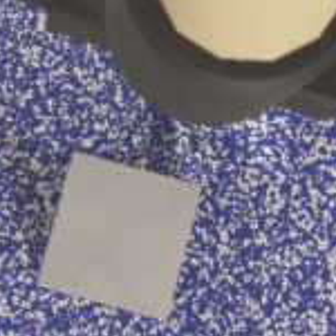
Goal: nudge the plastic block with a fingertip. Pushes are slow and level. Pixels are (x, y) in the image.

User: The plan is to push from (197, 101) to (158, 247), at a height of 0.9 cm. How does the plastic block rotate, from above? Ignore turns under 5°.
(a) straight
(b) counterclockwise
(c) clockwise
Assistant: c
